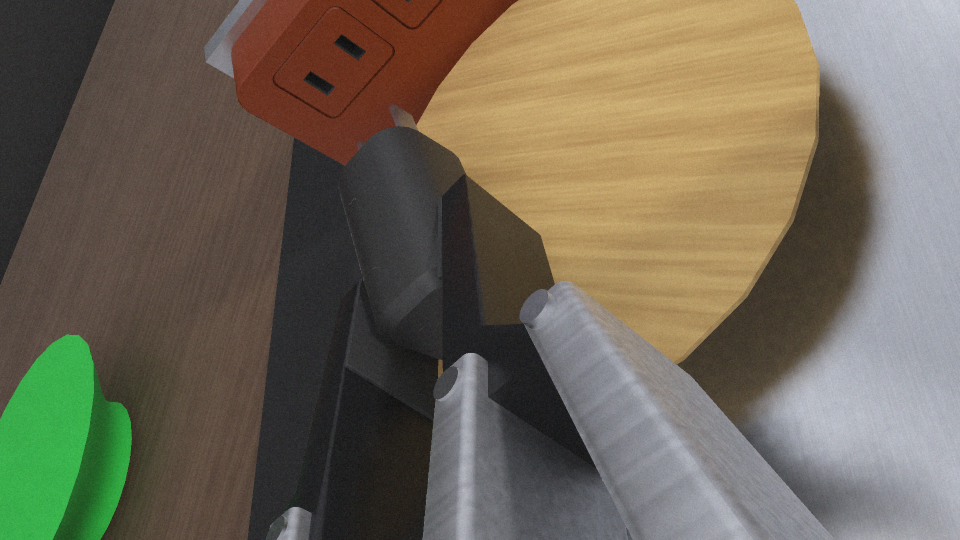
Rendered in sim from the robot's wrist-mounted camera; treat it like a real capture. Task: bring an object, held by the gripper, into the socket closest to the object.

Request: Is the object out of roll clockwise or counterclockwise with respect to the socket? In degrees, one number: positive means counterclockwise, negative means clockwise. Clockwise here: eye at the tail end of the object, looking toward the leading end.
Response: 1
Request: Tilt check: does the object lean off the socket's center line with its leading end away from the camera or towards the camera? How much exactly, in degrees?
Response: 0°
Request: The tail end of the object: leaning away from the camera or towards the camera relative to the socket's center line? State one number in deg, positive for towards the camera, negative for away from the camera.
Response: 0
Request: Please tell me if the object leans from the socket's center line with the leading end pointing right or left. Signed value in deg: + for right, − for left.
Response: 0
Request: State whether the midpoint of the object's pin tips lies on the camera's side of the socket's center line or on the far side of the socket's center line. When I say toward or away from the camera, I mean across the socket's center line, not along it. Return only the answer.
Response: Far side
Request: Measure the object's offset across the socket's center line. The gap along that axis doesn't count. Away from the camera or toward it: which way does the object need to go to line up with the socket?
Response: toward
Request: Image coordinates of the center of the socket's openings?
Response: [334, 65]
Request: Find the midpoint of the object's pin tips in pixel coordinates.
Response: [383, 129]
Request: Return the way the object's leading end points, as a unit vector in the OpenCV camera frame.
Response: [-0.30, -0.71, 0.64]
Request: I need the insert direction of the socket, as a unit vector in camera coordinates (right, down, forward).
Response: [-0.30, -0.70, 0.65]
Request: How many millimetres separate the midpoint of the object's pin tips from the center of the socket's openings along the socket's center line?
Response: 20.6 mm
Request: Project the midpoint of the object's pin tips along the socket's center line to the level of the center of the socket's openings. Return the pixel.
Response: [367, 84]
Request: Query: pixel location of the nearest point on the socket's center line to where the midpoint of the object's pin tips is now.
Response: [349, 111]
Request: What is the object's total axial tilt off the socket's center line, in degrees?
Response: 0
